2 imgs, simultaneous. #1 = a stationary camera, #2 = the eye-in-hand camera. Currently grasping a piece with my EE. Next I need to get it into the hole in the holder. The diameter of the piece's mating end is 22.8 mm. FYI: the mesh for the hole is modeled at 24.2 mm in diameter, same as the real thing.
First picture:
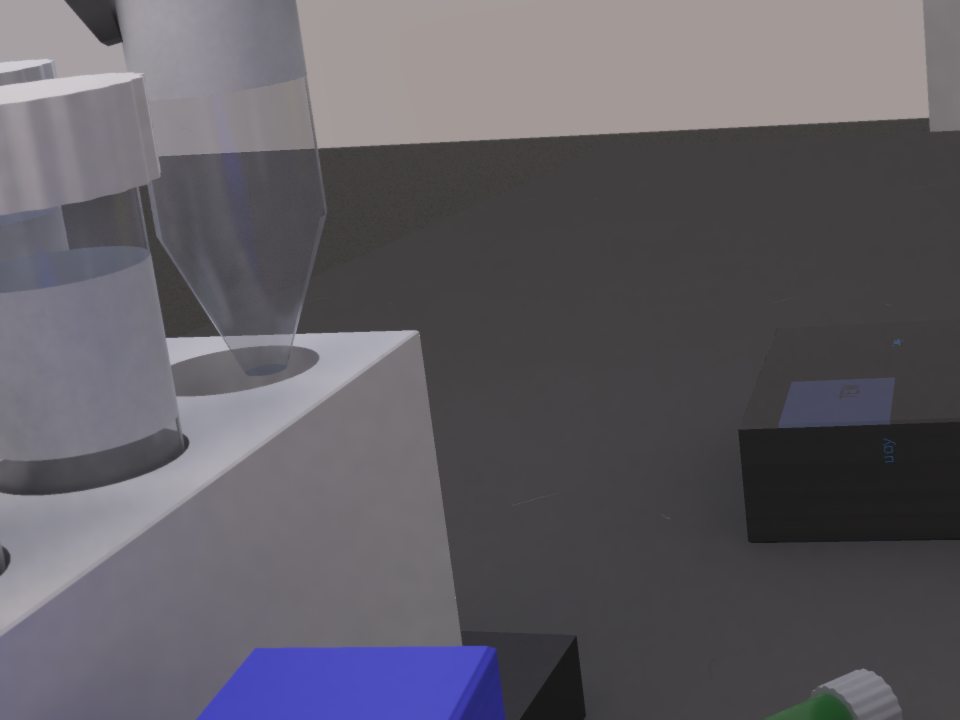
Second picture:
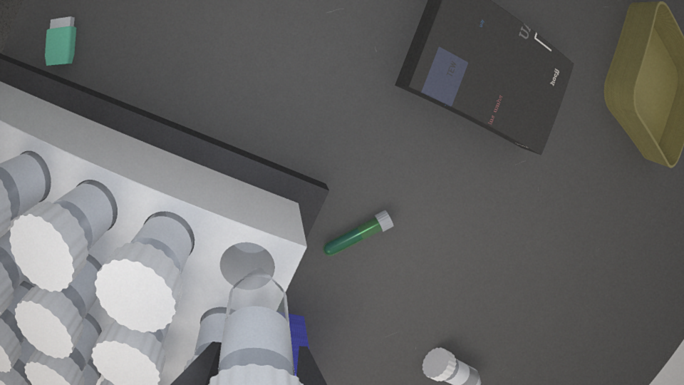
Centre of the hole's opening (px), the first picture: [232, 369]
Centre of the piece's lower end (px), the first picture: [266, 370]
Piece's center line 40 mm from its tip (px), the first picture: [218, 76]
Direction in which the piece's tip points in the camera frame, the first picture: [0.12, 0.96, 0.26]
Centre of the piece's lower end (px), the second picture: [258, 273]
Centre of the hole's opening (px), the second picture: [247, 267]
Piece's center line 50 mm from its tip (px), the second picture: [256, 355]
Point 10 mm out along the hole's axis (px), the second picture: [245, 279]
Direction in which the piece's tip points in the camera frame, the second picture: [-0.19, -0.33, 0.92]
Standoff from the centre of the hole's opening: 0.2 mm
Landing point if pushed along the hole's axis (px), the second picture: [258, 272]
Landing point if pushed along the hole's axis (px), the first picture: [266, 371]

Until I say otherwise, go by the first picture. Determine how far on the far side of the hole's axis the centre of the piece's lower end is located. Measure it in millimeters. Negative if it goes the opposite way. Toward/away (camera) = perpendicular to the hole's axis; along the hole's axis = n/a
-3.7

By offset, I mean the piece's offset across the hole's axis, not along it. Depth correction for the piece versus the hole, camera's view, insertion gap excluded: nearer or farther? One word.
farther

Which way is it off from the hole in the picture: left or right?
Right

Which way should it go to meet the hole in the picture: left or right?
Left

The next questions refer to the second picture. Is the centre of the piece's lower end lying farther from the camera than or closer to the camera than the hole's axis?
Farther

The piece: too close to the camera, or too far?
Too far
